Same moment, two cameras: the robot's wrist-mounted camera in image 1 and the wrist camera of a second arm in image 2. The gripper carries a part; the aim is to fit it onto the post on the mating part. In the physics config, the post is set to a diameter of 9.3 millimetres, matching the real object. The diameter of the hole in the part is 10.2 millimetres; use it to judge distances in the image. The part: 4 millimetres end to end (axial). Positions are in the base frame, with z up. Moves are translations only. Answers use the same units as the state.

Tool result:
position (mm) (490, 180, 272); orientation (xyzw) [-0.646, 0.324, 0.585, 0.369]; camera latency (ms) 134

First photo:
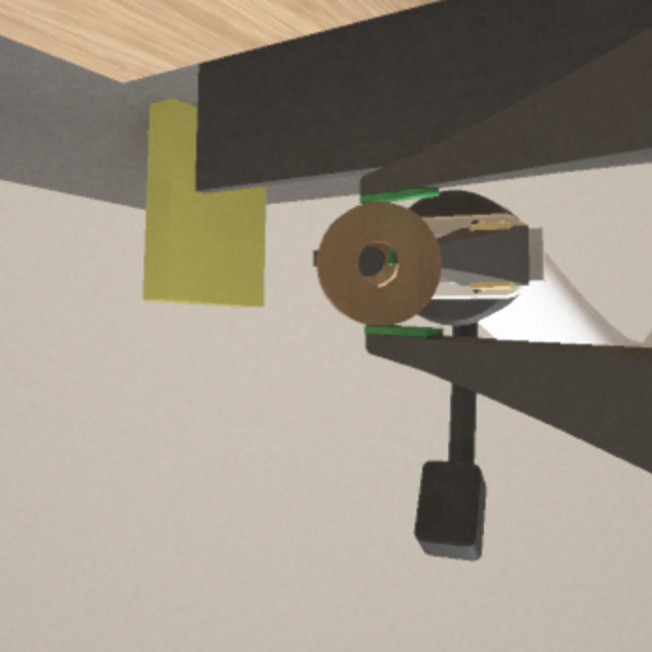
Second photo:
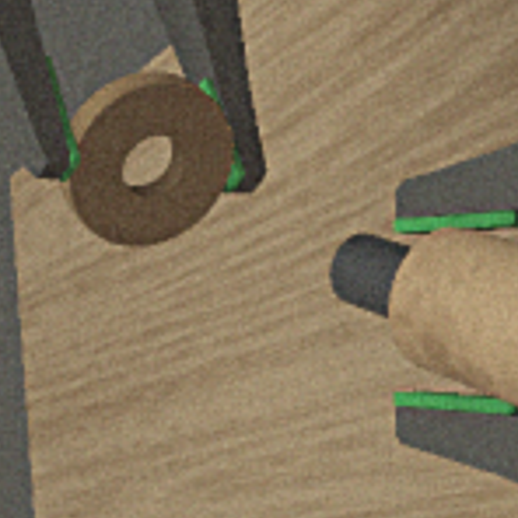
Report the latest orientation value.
[-0.646, 0.324, 0.585, 0.369]
